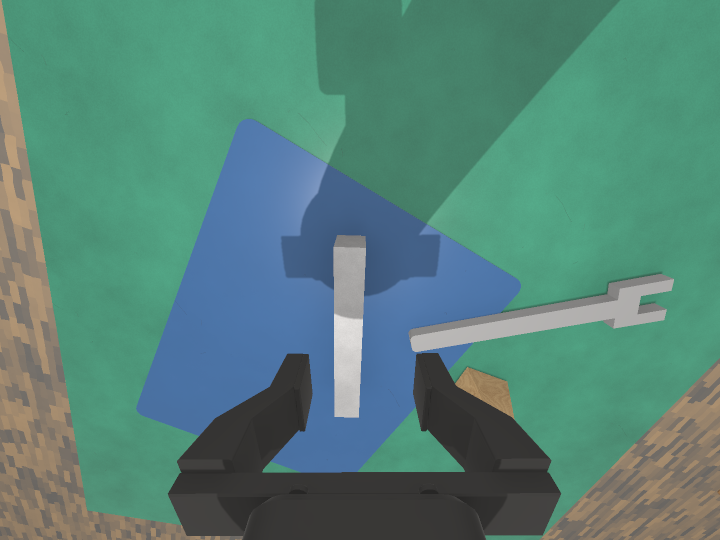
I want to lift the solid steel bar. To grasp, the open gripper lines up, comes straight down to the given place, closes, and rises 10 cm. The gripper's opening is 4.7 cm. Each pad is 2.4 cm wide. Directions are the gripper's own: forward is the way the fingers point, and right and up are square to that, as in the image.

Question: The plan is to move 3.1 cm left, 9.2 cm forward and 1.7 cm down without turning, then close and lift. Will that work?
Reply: No.
